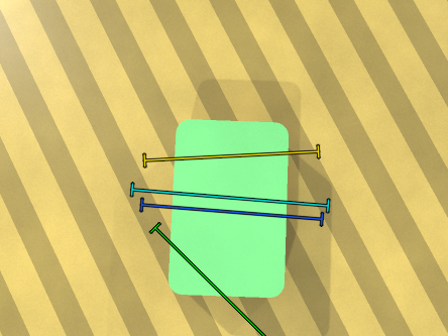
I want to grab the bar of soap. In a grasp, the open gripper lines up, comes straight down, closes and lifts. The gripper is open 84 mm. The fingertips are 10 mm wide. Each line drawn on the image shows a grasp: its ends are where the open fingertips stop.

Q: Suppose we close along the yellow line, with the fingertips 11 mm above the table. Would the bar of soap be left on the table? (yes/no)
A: no
